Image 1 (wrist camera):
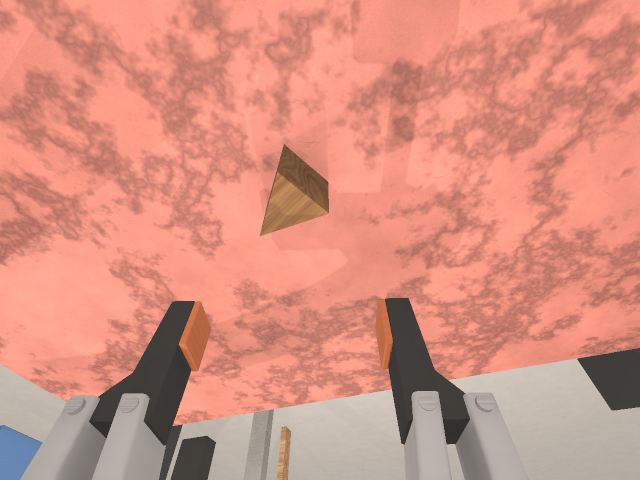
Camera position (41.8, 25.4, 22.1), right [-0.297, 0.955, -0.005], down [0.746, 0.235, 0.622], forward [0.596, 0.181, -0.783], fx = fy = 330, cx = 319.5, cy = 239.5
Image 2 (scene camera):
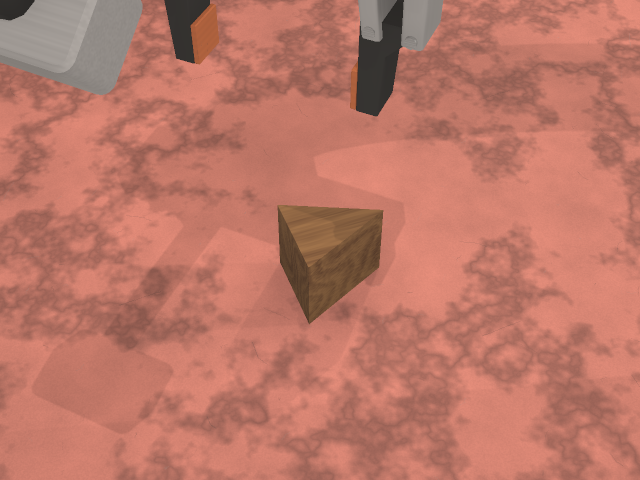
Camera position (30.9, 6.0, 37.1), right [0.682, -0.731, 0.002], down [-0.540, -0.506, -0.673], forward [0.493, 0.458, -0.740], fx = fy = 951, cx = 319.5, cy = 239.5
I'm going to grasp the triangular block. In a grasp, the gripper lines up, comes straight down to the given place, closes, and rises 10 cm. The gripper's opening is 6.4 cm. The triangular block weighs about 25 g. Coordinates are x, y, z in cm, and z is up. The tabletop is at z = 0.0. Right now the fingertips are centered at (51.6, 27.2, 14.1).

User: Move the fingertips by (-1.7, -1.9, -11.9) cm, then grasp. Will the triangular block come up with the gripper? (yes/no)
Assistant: no

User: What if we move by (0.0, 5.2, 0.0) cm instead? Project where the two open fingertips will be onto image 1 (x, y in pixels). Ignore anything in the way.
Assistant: (335, 339) and (494, 338)

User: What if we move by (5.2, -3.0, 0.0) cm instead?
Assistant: (130, 372) and (269, 371)

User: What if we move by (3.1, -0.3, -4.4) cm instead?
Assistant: (218, 283) and (337, 281)

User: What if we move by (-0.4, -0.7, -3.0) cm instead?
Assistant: (209, 251) and (356, 249)
